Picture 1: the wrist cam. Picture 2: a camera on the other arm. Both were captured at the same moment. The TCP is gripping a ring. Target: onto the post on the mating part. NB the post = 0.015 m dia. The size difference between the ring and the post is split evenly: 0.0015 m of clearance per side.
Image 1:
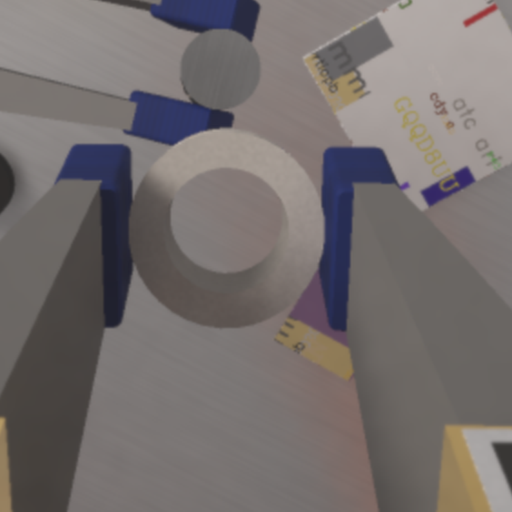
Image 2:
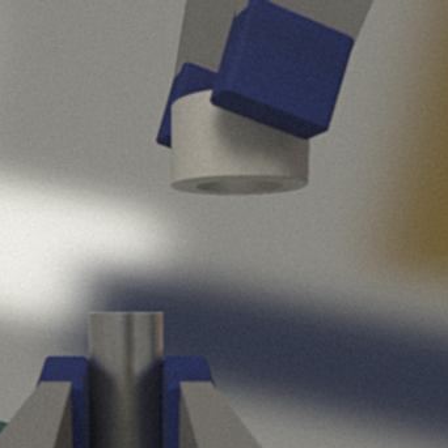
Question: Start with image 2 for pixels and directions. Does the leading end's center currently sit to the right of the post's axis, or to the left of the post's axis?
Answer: Right

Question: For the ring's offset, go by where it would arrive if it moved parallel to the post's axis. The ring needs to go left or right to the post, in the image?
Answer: Left

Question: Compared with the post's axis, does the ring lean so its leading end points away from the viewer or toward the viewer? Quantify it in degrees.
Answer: Away, 2°

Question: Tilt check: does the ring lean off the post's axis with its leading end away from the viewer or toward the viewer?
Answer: Away

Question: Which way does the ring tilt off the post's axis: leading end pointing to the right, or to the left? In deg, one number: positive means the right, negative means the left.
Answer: -1

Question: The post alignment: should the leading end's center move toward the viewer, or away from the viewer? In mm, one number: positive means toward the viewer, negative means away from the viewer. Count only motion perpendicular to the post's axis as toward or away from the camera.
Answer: 8

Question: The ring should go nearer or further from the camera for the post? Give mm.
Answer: Nearer, 8 mm.
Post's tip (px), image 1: (220, 69)
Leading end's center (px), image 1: (226, 216)
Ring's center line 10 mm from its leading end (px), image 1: (226, 224)
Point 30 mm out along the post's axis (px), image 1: (225, 63)
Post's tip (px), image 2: (125, 312)
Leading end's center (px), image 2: (238, 186)
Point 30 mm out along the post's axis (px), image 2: (125, 161)
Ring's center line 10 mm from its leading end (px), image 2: (239, 137)
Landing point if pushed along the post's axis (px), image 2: (237, 312)
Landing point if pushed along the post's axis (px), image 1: (222, 199)

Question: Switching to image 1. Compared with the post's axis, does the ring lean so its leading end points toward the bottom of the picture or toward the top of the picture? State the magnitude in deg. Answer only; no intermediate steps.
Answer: 0°
